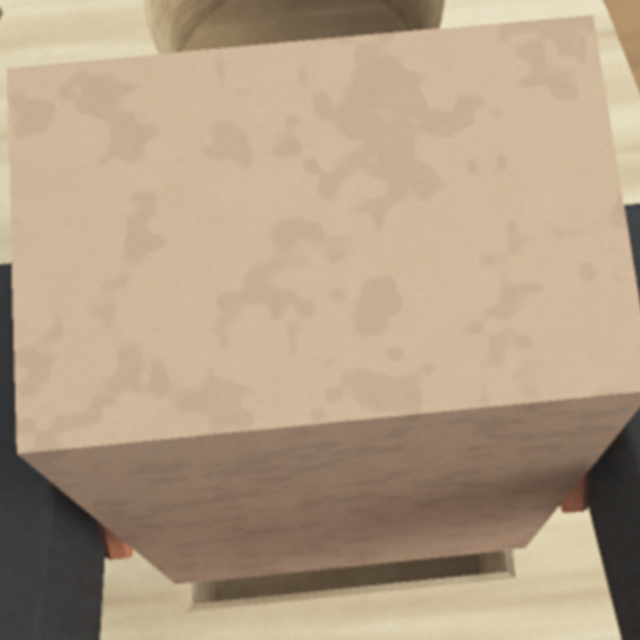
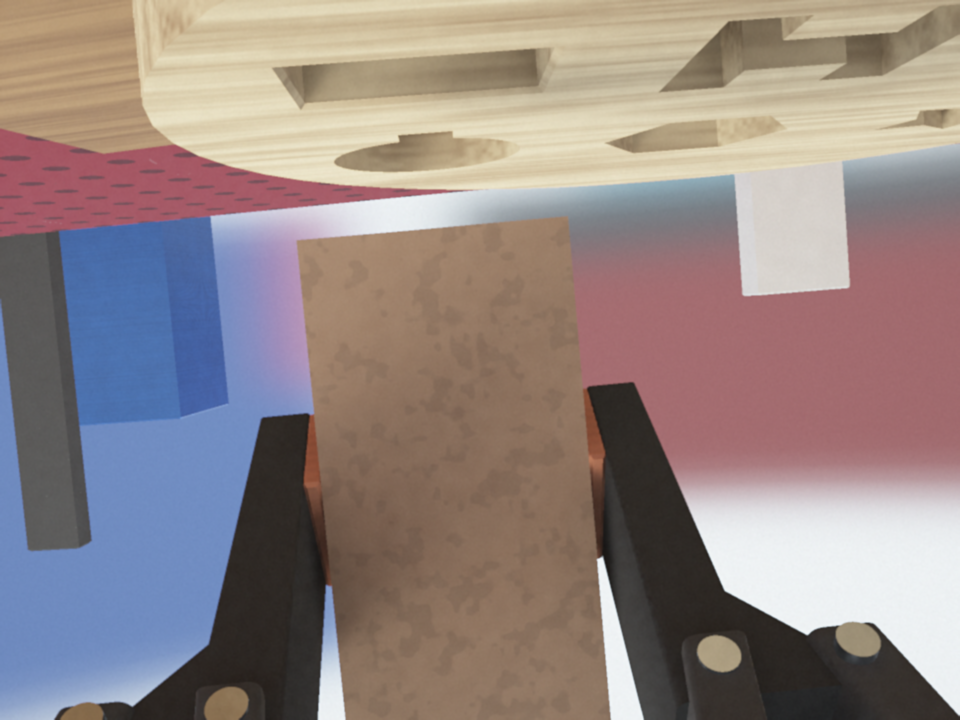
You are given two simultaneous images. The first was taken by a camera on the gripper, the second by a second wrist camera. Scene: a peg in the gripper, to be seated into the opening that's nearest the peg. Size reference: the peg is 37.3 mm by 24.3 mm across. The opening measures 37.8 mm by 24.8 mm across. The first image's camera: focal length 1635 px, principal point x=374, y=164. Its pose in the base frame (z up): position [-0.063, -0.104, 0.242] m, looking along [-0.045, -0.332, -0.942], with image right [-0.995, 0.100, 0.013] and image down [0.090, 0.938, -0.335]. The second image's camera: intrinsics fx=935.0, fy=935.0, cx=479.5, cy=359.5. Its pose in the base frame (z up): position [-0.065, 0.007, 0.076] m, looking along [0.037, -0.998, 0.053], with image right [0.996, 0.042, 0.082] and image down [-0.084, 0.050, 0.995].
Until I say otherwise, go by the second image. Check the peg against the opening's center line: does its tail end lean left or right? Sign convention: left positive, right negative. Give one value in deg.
-0.5
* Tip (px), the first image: x=340, y=452
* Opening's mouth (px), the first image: x=340, y=482
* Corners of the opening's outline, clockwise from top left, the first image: x=179, y=397, x=482, y=368, x=507, y=571, x=192, y=603
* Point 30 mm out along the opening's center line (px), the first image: x=339, y=439
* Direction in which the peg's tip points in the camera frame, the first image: [0.00, 0.33, 0.94]
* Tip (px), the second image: x=433, y=235
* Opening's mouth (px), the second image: x=421, y=81
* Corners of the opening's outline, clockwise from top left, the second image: x=279, y=68, x=557, y=48, x=538, y=91, x=305, y=109
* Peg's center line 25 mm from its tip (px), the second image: x=449, y=401
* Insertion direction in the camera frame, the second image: [-0.08, -1.00, -0.05]
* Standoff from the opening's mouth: 22.8 mm
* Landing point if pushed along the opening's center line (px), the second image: x=420, y=81
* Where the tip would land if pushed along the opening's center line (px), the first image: x=341, y=483
